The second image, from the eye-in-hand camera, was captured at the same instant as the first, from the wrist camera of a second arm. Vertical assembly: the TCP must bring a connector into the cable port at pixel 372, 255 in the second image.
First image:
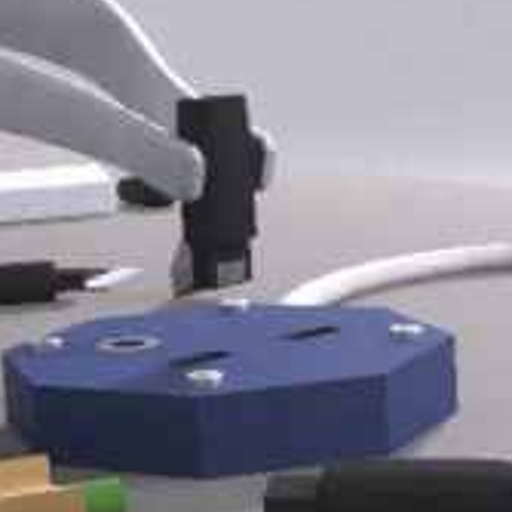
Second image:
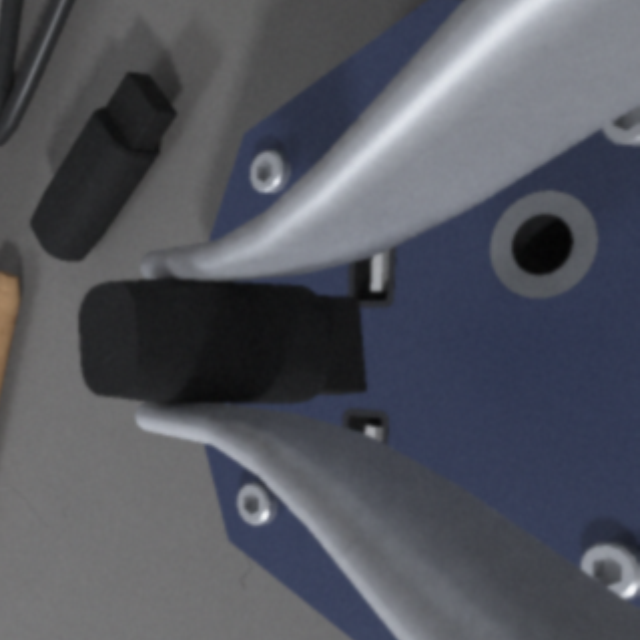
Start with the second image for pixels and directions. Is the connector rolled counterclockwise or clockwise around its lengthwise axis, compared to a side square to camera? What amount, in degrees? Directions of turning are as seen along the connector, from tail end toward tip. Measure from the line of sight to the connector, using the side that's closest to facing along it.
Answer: Counterclockwise, 9°
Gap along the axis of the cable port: 0.0098 m
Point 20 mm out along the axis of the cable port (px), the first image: (192, 235)
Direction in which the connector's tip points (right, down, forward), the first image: [0.08, 0.99, 0.13]
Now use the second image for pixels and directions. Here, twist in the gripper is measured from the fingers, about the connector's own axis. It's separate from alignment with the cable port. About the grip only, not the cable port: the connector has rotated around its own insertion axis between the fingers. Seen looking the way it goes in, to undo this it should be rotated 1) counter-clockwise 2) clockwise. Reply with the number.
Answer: 2
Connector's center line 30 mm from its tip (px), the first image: (211, 104)
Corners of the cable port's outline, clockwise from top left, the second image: (357, 210), (391, 207), (387, 300), (353, 301)
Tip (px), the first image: (223, 284)
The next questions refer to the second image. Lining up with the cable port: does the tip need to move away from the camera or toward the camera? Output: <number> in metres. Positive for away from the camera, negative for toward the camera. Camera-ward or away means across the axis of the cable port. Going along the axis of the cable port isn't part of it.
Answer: 0.0068
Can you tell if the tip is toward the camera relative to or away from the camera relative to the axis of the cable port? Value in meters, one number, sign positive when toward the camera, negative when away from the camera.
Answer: 0.0068
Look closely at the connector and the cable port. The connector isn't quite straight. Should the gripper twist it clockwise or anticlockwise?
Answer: clockwise
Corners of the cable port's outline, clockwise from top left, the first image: (166, 362), (216, 351), (234, 354), (183, 366)
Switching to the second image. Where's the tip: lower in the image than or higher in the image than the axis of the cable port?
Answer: Lower
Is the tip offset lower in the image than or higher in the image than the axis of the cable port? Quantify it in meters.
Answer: Lower, 0.0103 m
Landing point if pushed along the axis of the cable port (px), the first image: (226, 342)
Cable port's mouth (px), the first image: (200, 358)
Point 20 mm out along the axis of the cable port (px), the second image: (233, 246)
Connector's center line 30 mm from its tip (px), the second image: (116, 339)
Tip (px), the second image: (348, 346)
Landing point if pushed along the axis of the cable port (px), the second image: (416, 349)
